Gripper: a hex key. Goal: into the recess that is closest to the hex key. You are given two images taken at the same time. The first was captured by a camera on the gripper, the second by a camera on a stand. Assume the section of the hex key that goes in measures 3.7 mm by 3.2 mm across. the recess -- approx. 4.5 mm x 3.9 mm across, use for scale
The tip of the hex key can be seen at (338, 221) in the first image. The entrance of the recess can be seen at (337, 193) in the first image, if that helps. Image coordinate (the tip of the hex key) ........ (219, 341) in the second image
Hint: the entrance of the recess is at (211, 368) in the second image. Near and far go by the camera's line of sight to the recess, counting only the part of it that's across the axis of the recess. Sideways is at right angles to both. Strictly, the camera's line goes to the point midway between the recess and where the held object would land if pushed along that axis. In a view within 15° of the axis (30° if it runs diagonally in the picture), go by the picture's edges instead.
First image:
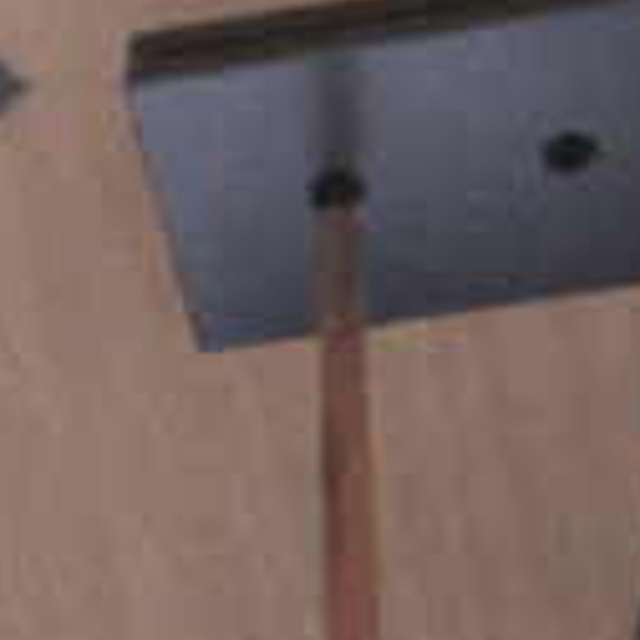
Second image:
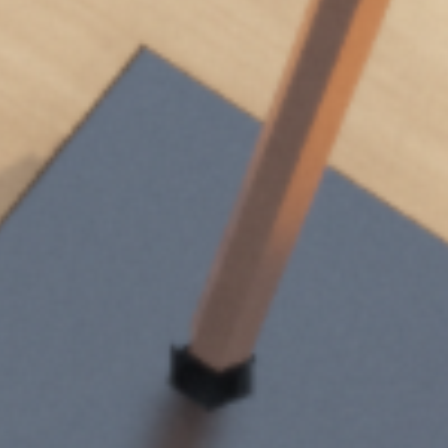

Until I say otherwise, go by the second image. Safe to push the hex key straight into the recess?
Yes. It's lined up and straight, so push it straight in.
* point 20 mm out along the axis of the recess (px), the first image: (342, 369)
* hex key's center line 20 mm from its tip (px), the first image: (345, 404)
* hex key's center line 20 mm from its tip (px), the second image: (284, 171)
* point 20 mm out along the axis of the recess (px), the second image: (276, 201)
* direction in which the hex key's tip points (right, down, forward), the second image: [0.01, 0.40, 0.92]
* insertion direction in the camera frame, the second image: [0.00, 0.40, 0.91]
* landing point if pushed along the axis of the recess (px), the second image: (209, 367)
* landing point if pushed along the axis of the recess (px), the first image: (337, 195)
